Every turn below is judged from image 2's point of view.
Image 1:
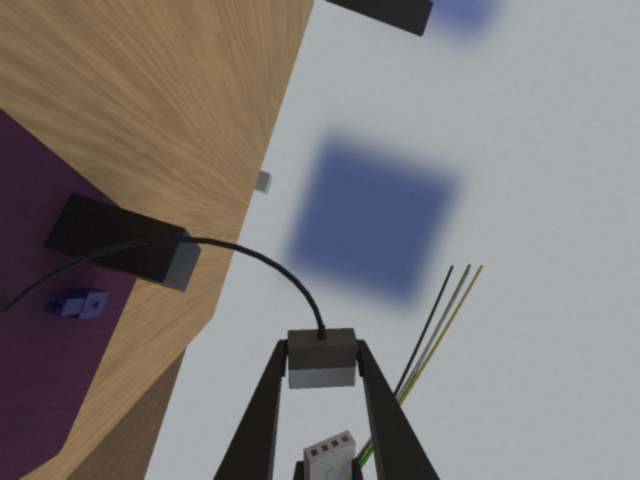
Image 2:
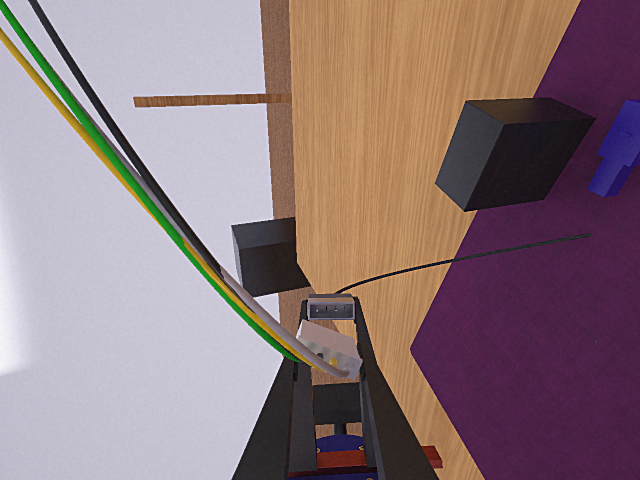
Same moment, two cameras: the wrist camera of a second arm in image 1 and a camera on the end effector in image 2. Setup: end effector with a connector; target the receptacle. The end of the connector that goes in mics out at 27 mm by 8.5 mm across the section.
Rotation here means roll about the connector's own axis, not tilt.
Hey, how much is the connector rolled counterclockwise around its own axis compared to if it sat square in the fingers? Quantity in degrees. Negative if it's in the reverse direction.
-22
